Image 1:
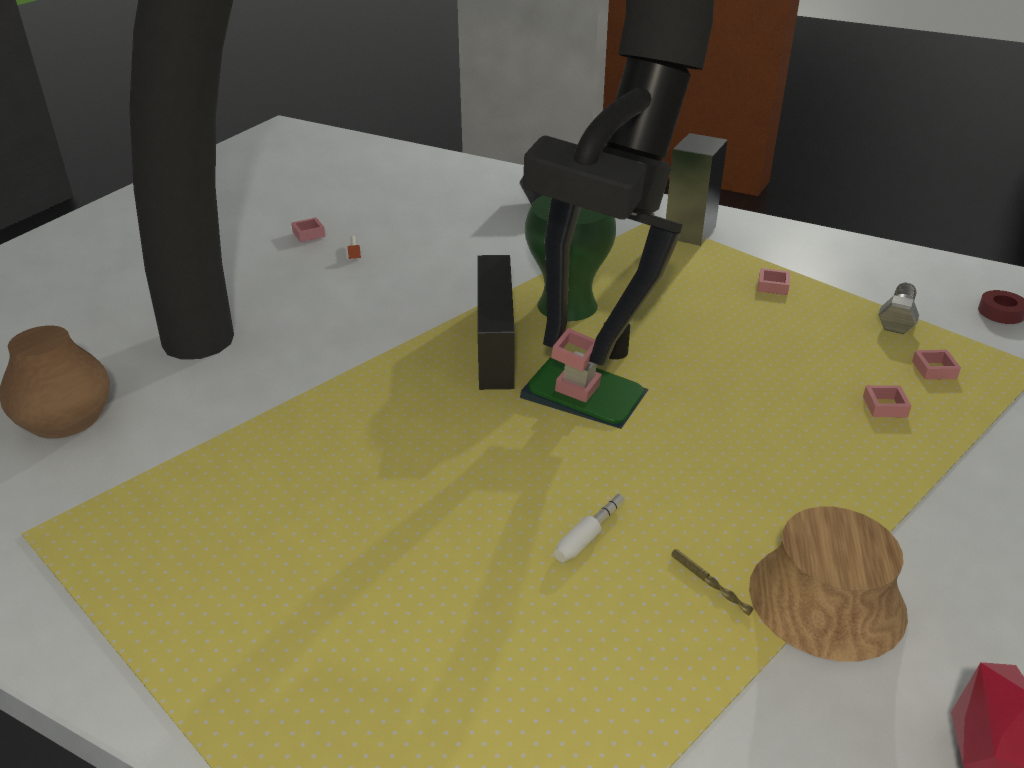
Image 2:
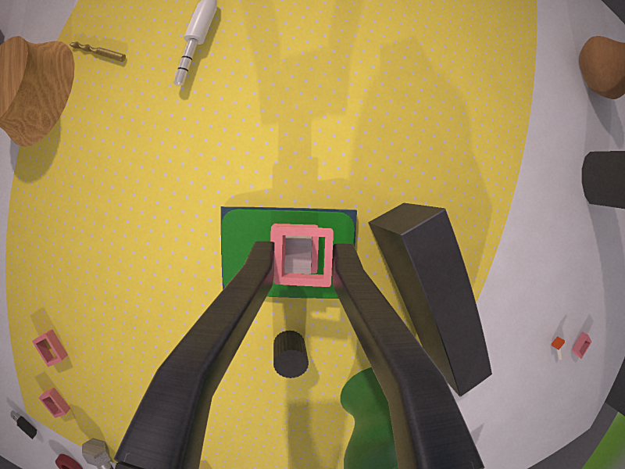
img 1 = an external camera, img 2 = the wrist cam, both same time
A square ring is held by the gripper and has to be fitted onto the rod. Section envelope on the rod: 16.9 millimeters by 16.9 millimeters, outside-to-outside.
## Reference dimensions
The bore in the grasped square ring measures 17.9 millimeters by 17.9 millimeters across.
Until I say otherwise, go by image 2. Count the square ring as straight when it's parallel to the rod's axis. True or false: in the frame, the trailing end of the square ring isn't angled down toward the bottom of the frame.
True

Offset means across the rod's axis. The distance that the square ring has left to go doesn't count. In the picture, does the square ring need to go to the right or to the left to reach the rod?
It needs to go to the left.

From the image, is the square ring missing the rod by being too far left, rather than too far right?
No

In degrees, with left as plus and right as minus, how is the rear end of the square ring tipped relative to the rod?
+4°

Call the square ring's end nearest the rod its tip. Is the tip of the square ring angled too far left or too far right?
Too far right

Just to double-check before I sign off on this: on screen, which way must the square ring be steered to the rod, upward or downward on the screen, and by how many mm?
Downward, 1.7 mm

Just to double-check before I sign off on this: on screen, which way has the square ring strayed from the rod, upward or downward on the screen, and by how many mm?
Upward, 1.7 mm
